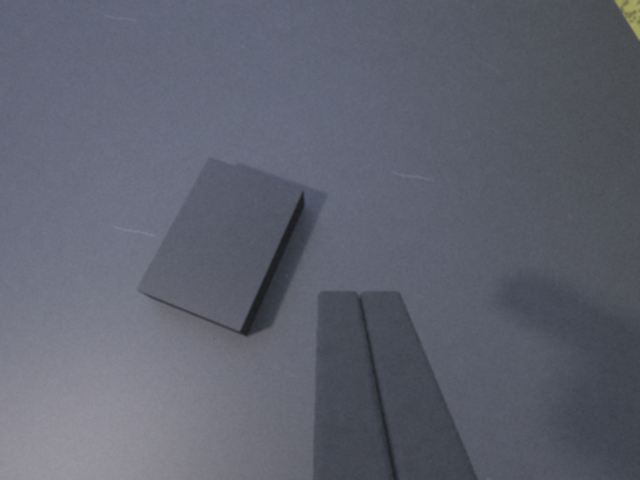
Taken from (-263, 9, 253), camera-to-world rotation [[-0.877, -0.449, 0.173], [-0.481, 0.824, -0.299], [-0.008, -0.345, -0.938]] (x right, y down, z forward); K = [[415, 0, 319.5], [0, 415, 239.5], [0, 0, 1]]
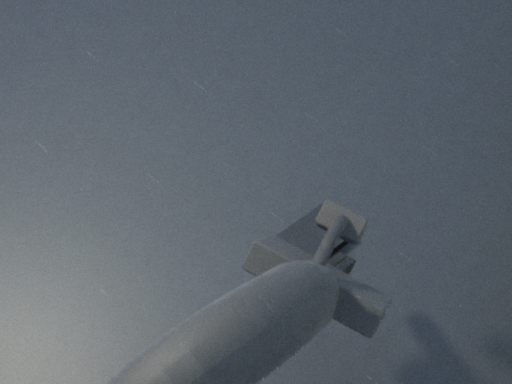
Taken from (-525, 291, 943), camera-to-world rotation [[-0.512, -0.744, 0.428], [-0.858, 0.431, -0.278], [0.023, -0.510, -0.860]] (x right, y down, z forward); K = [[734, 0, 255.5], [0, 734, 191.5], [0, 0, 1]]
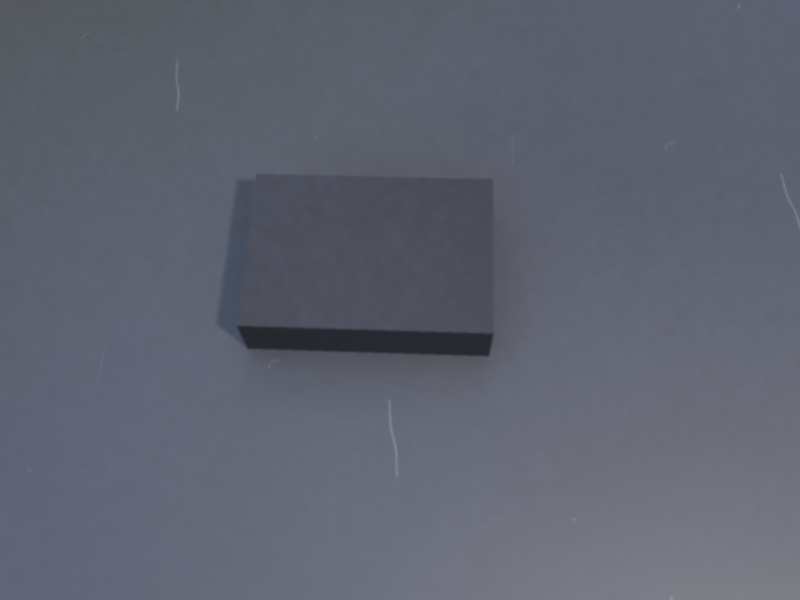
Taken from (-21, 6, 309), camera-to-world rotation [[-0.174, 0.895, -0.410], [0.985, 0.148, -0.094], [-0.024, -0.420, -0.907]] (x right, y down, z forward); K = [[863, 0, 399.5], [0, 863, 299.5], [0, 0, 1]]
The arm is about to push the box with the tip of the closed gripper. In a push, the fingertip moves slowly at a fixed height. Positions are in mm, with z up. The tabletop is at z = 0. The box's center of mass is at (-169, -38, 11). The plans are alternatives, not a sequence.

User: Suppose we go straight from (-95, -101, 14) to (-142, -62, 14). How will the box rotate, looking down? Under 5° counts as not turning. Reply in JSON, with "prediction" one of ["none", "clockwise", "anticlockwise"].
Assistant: {"prediction": "clockwise"}

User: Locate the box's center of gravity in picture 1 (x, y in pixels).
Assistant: (227, 243)

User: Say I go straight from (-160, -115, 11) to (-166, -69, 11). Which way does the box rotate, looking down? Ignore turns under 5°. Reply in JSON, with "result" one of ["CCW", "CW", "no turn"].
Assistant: {"result": "no turn"}

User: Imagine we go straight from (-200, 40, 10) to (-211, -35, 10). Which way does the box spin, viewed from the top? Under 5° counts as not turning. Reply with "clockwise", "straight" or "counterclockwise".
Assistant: counterclockwise

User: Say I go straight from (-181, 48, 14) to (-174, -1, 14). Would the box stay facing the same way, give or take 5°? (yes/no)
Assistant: yes

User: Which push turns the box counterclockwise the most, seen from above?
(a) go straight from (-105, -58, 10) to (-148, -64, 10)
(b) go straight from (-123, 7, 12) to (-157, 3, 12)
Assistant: (b)
